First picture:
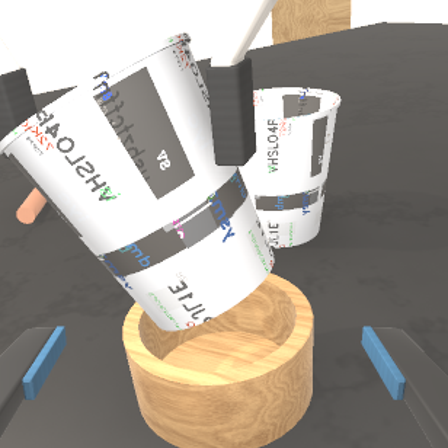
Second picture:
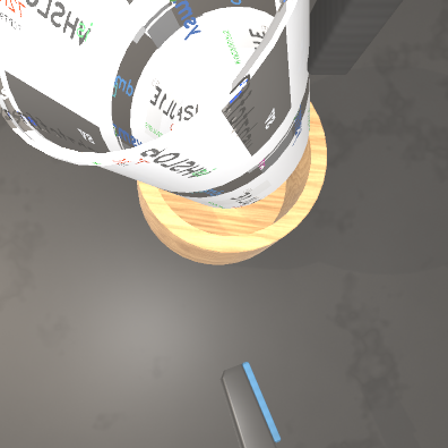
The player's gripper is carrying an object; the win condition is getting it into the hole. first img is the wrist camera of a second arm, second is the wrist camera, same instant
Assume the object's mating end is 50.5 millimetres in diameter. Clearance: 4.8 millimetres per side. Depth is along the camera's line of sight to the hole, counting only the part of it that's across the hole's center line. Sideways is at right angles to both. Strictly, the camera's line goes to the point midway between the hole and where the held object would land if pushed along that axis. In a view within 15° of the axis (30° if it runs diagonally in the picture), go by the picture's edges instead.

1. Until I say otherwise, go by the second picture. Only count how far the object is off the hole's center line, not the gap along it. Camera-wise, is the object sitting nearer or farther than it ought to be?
farther
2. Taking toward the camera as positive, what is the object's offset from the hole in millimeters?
-2.0 mm
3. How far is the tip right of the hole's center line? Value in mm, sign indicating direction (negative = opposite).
-1.7
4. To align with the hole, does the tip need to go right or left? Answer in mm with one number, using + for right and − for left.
1.7
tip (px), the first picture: (214,287)
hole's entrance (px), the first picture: (216,315)
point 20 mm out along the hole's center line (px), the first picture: (211,271)
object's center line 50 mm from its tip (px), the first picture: (142,171)
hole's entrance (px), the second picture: (230,155)
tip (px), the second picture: (234,136)
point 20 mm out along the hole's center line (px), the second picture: (241,132)
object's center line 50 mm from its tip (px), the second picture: (178,57)
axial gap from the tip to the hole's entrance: 11.2 mm
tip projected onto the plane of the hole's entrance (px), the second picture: (228,148)
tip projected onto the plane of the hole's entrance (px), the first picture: (217,311)
